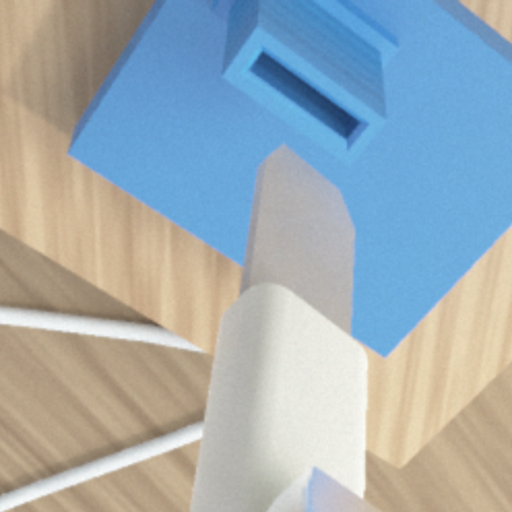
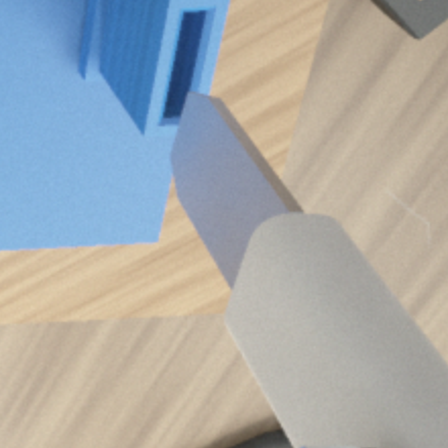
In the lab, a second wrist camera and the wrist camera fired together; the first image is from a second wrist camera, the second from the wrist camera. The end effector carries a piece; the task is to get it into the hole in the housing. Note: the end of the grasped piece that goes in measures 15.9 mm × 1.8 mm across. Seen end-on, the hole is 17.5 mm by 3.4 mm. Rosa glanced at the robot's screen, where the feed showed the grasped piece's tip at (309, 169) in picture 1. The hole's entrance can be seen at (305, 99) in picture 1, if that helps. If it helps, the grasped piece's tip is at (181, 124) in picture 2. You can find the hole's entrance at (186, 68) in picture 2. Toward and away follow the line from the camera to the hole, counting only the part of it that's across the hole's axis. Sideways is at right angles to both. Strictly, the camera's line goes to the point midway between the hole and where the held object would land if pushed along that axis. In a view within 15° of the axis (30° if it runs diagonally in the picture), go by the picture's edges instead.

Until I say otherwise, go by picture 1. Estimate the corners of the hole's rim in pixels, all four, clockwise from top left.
(262, 52), (361, 124), (346, 143), (247, 72)

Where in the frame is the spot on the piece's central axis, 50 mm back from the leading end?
(289, 392)

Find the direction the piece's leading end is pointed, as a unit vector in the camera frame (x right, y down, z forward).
[0.08, -0.73, 0.68]

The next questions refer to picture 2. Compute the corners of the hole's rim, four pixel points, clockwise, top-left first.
(185, 14), (209, 12), (186, 119), (164, 120)

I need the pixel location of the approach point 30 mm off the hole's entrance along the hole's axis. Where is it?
(265, 164)

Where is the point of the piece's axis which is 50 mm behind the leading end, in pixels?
(310, 320)

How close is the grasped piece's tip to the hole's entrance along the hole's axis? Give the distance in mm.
11.0 mm

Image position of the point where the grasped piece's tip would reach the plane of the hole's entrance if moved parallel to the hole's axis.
(157, 91)

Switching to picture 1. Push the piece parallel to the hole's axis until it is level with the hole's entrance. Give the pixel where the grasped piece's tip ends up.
(309, 133)

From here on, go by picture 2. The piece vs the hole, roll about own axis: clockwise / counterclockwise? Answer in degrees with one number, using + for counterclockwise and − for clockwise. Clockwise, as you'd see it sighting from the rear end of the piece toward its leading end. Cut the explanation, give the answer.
-4.5

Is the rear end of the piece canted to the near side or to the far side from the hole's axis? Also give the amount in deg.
Near side, 2.7°

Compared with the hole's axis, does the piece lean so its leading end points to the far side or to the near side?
Far side

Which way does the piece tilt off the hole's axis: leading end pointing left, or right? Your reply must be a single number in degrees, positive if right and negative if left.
1.7

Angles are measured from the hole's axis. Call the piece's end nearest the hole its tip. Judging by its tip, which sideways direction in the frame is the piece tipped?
Right

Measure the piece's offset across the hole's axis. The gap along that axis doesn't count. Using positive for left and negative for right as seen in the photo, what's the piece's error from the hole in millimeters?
+5.1 mm
